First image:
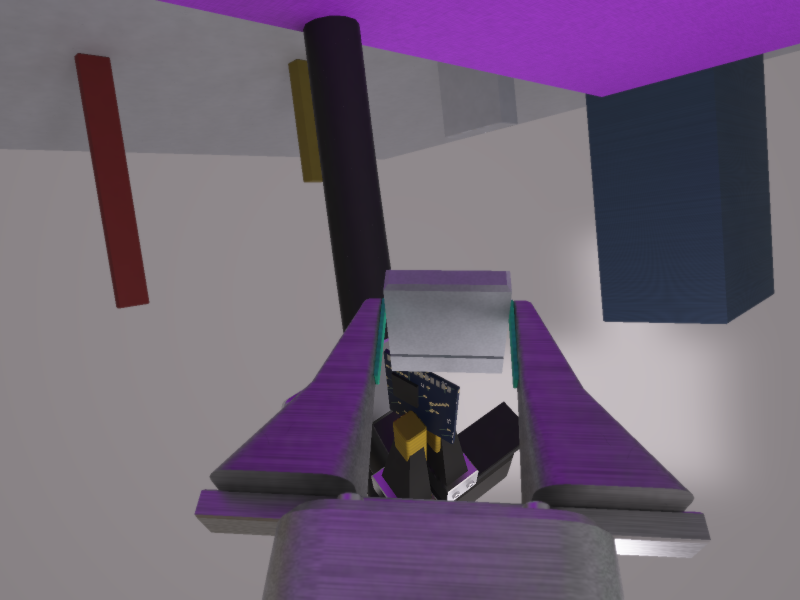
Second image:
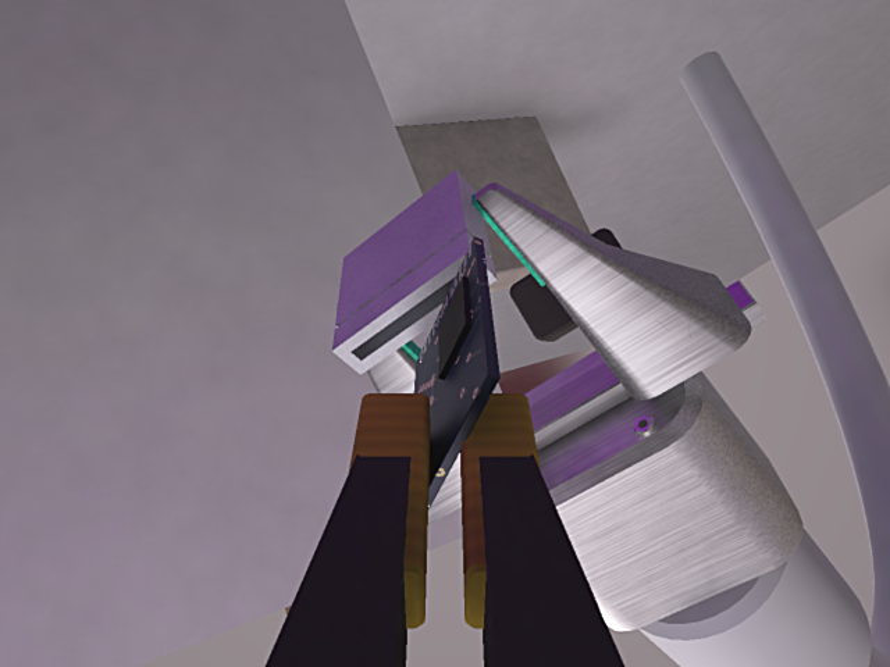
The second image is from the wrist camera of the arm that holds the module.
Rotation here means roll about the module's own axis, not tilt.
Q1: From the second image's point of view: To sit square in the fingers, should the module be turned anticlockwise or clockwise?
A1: anticlockwise
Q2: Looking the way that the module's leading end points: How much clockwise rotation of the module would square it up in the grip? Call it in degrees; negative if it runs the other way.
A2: -22
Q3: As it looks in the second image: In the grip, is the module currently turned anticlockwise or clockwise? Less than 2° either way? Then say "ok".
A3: clockwise
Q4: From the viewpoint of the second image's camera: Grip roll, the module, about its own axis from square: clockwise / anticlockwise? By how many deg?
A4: clockwise, 22°
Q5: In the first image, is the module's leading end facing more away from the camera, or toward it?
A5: toward
